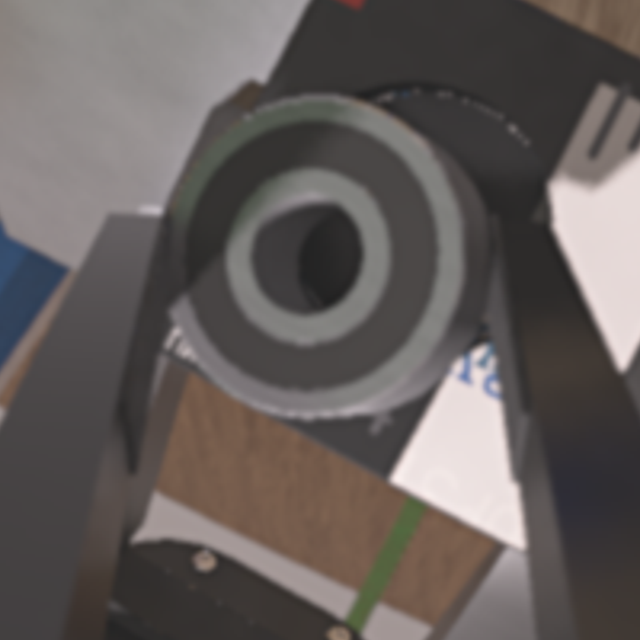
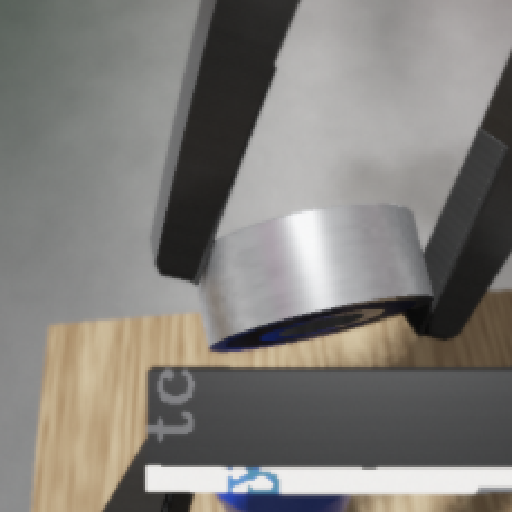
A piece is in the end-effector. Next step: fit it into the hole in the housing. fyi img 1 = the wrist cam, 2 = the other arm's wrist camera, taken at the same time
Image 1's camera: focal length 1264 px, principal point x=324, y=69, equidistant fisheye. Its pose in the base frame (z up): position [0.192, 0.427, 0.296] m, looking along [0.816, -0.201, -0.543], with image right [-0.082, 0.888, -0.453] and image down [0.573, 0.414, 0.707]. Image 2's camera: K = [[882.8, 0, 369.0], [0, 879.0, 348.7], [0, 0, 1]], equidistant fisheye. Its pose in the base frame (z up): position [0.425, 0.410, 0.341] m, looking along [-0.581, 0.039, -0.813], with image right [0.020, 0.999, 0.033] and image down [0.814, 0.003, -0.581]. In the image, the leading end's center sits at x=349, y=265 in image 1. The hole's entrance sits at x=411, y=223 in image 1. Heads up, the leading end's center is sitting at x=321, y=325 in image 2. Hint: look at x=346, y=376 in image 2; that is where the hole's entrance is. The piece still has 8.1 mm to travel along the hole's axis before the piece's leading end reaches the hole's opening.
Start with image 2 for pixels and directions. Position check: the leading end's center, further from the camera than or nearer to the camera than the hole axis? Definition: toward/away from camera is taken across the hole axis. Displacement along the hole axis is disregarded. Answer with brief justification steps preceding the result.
Leading end at x=321, y=325, hole at x=346, y=376
Gap along the axis ≈ 8.1 mm
Pushed straight in, it lands at x=321, y=374
Its miss has a component of 1.9 px nearer to the camera
Scale that way ≈ 0.24 px/mm
Offset = 1.9 / 0.24 = 7.9 mm
Answer: nearer
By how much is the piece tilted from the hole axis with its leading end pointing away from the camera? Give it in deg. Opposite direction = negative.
-1
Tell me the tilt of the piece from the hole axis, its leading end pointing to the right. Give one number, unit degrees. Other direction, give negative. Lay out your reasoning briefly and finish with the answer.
Leading end at x=321, y=325
10 mm back along its center line: x=308, y=267
If it were straight, that would be at x=322, y=265
The difference has a component of 13.6 px to the left
At about 6.02 px/mm, that's 13.6 / 6.02 = 2.3 mm
Its rear end leans asin(2.3 / 10) = 13° that way, so its leading end points to the right
Answer: 13
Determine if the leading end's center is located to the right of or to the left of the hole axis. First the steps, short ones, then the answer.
Leading end at x=321, y=325, hole at x=346, y=376
Gap along the axis ≈ 8.1 mm
Pushed straight in, it lands at x=321, y=374
Its miss has a component of 24.5 px to the left
Scale that way ≈ 5.93 px/mm
Offset = 24.5 / 5.93 = 4.1 mm
Answer: left
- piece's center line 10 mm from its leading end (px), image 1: x=321, y=258
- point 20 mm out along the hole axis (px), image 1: x=394, y=224
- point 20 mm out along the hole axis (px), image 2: x=346, y=262
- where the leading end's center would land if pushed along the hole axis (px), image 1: x=358, y=263
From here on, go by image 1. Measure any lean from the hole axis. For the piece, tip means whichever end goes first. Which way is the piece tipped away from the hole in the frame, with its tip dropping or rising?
dropping
